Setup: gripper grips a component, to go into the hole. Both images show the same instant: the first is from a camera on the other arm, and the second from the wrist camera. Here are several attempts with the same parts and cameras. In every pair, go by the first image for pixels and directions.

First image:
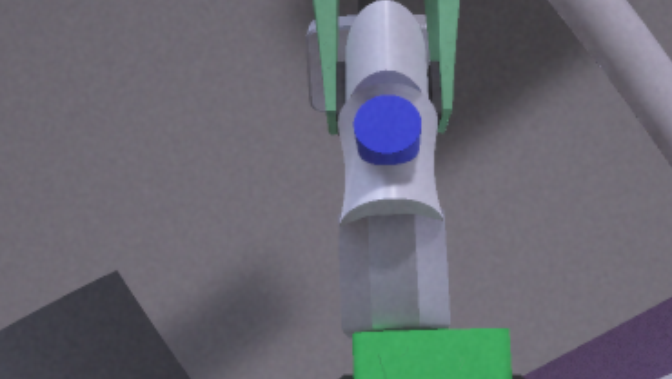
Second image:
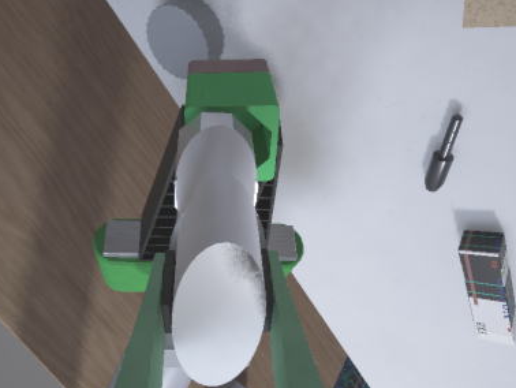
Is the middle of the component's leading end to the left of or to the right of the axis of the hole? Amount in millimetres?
6.5 mm left
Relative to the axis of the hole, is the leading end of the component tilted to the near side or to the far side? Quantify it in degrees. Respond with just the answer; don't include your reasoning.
2° to the far side
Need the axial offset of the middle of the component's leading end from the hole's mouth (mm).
2.2

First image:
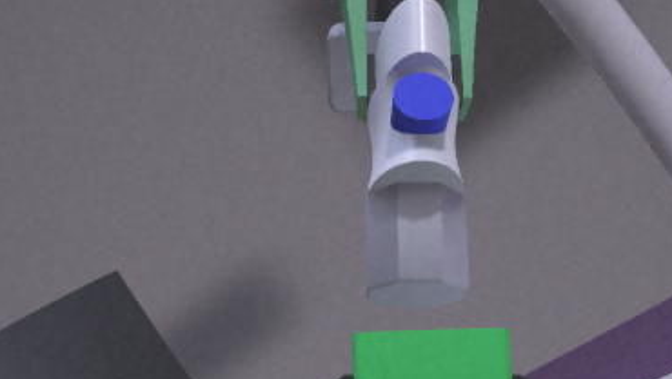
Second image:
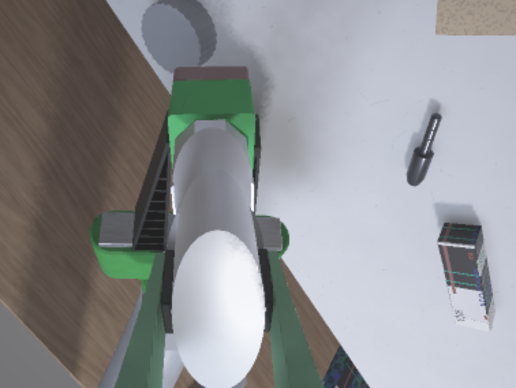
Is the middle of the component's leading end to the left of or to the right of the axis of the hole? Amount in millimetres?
1.4 mm left
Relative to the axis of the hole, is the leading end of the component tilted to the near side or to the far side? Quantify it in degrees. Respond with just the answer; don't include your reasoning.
4° to the near side
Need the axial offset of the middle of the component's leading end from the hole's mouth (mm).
12.1

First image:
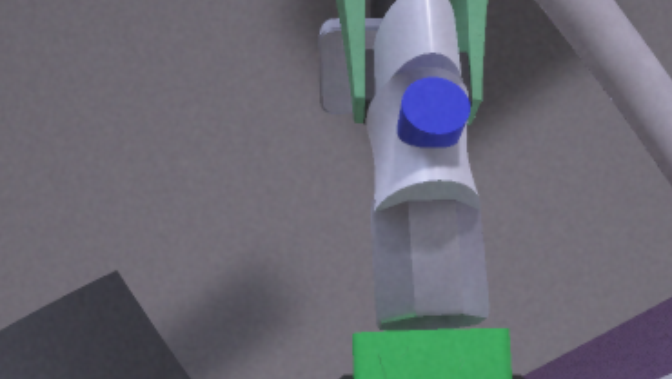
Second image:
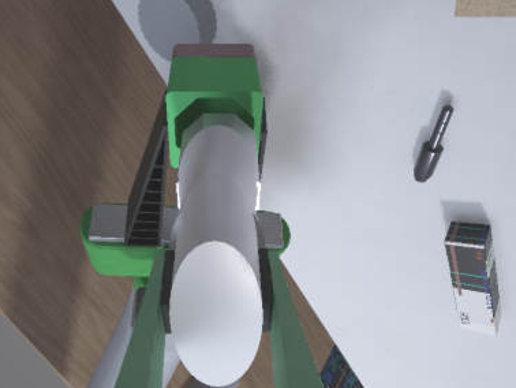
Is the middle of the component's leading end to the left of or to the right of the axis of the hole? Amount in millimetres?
1.9 mm right
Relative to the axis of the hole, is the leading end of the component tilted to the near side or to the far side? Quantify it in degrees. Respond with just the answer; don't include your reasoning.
0°
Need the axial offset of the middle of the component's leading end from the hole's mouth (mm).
3.3
